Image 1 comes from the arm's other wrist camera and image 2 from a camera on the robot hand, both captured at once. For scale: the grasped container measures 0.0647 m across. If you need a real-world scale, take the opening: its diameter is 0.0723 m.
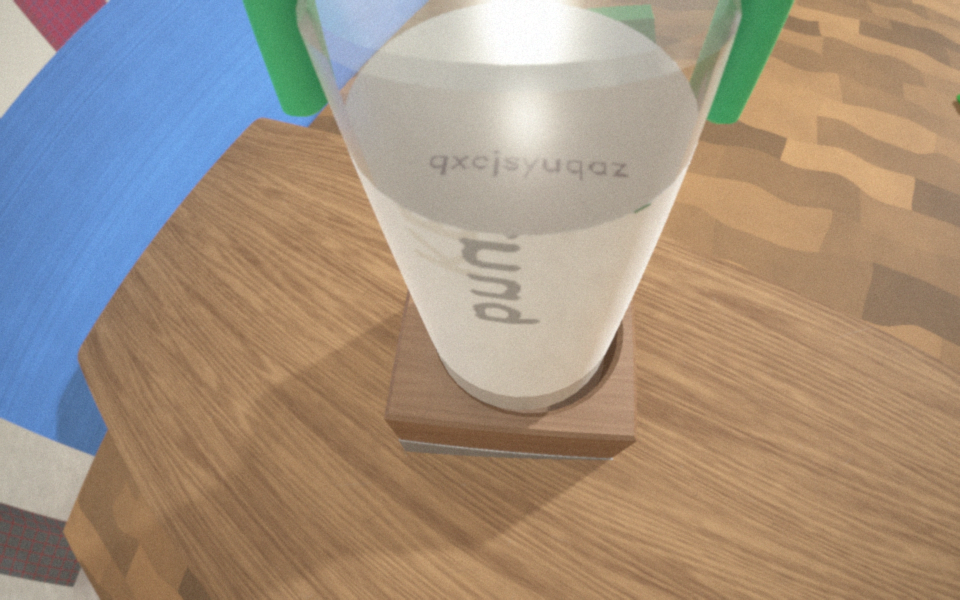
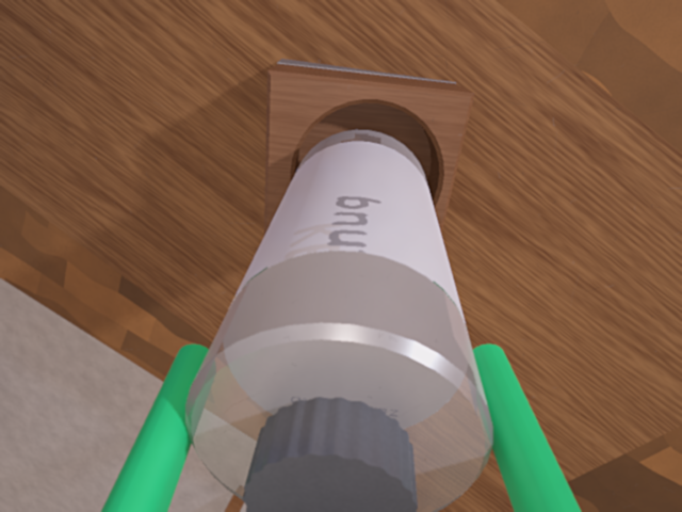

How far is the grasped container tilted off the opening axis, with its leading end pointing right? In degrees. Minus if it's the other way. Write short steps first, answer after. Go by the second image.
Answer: Leading end at [359, 196]
50 mm back along its center line: [354, 246]
If it were straight, that would be at [364, 241]
The difference has a component of 10.5 px left
At about 2.61 px/mm, that's 10.5 / 2.61 = 4.0 mm
Its tail end leans asin(4.0 / 50) = 5° that way, so its leading end points right
Final answer: +5

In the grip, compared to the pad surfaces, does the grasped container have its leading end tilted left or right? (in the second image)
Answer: right

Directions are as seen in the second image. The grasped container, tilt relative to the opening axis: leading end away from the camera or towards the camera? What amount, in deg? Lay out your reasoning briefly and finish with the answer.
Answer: If it were straight, the grasped container would be seen about 20° from end-on
It's seen about 22° from end-on
Its tail end leans 22 - 20 = 2° away from the camera, so its leading end points towards the camera
Final answer: towards, 2°

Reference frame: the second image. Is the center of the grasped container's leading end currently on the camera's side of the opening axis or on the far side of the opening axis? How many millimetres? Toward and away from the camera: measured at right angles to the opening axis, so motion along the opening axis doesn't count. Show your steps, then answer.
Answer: The second image: leading end at [359, 196], opening at [367, 180]
The first image: leading end at [521, 326], opening at [529, 322]
Let g be the gap along the axis, d the offset away from the second image's camera, and s the offset to the right in the second image
s ≈ -4.6 mm
In the second image it looks 6.9 mm out along the axis: 0.32 g + 0.95 d + 0.03 s = 6.9
In the first image it looks -2.0 mm out along the axis: 0.44 g - 0.83 d + 0.34 s = -2.0
Solving: g = 7.9 mm, d = 4.7 mm
Final answer: far side, 4.7 mm

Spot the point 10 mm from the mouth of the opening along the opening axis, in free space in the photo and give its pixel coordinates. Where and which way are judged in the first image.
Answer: [531, 310]

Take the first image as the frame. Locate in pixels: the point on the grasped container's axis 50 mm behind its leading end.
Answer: [522, 257]

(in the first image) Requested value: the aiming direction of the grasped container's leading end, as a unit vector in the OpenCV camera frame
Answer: [0.08, 0.43, 0.90]

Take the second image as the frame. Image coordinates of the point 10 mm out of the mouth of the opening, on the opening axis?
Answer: [368, 186]

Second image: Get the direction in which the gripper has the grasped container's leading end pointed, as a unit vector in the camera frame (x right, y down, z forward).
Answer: [0.08, -0.50, 0.86]

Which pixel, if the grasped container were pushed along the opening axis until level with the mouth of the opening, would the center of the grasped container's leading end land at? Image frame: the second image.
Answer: [359, 190]

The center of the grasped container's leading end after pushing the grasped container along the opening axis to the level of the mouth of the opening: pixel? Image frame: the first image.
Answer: [520, 334]

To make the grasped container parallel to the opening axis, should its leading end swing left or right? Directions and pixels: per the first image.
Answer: left
